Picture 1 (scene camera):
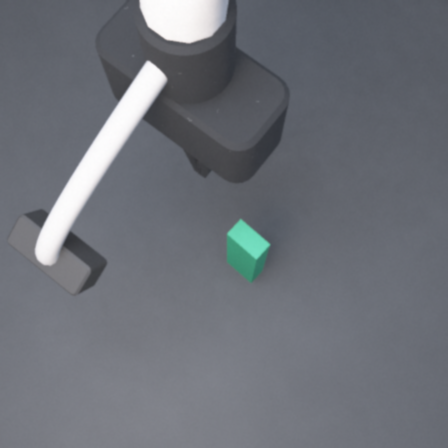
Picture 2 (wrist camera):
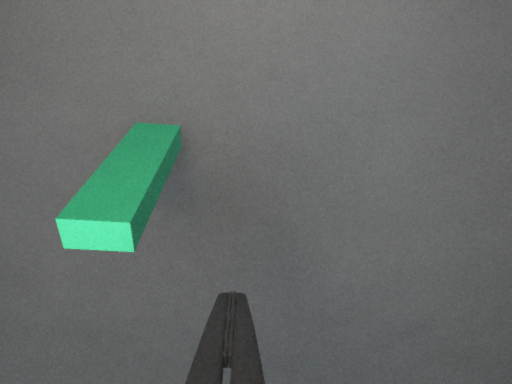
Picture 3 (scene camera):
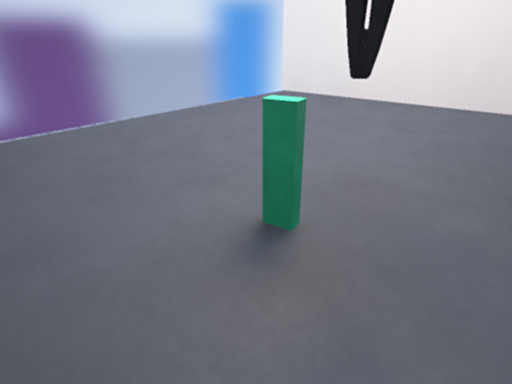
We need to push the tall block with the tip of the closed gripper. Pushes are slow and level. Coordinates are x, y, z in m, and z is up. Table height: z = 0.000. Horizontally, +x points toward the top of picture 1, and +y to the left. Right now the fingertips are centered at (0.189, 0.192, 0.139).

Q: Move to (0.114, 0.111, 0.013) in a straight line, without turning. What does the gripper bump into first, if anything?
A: The tall block
